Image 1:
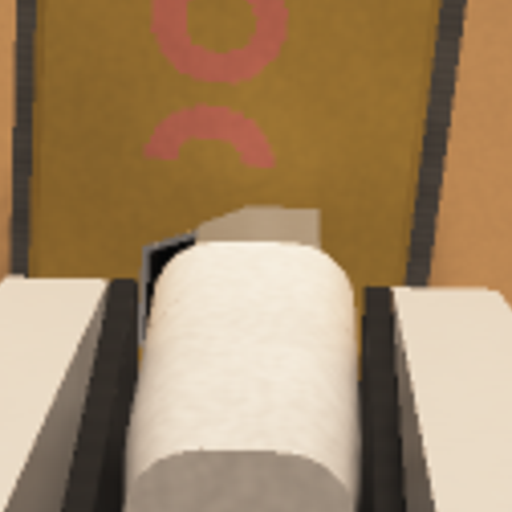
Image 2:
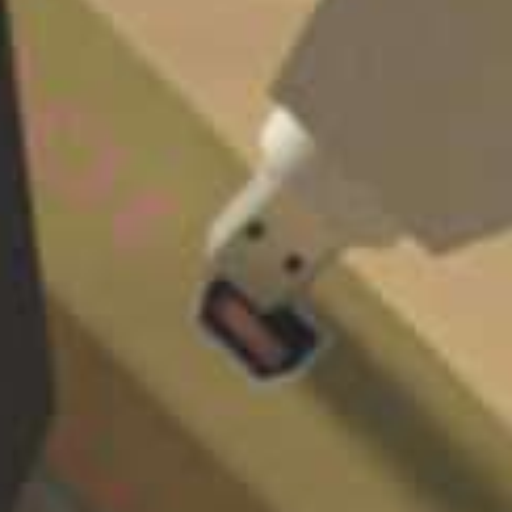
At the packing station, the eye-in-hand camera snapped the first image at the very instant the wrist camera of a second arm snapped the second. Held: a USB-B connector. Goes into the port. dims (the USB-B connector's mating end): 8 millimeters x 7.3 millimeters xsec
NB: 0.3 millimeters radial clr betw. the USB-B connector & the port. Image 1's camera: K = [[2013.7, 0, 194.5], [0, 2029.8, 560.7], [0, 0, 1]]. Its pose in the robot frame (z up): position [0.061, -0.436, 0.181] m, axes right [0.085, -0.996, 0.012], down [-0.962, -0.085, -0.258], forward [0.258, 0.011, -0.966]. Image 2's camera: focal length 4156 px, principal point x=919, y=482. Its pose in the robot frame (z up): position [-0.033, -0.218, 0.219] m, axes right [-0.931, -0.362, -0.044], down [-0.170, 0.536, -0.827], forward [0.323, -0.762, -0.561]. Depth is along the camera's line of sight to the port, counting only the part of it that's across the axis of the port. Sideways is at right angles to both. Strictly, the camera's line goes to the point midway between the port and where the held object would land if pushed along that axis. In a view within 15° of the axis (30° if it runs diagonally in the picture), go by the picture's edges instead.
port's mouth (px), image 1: x=209, y=302
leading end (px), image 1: x=257, y=269
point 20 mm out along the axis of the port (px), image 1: x=192, y=447
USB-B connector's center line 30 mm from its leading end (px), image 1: x=243, y=486
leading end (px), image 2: x=255, y=261
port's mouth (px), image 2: x=255, y=324
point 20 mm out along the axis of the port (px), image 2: x=410, y=182
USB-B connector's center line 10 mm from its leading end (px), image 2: x=328, y=187
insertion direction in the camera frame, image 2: [-0.63, 0.46, 0.62]
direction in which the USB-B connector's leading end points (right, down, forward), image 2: [-0.61, 0.48, 0.63]
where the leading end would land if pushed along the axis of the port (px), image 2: x=243, y=273
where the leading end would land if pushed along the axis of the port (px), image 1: x=258, y=258

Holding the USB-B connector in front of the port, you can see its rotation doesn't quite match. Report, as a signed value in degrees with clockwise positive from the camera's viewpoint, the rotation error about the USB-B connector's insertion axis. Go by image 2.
-4 degrees

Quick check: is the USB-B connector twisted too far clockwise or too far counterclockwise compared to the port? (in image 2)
counterclockwise

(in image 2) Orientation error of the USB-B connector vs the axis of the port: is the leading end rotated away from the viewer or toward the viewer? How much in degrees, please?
0°

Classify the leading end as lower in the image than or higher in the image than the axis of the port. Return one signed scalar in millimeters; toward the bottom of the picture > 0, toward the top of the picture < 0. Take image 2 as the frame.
-3.3

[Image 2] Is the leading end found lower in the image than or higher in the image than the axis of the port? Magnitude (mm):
higher, 3.3 mm

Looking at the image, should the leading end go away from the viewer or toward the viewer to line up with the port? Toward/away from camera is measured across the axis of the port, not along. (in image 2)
toward

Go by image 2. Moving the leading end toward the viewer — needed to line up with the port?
yes

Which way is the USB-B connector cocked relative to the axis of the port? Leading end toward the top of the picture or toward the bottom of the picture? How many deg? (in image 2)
down, 2°
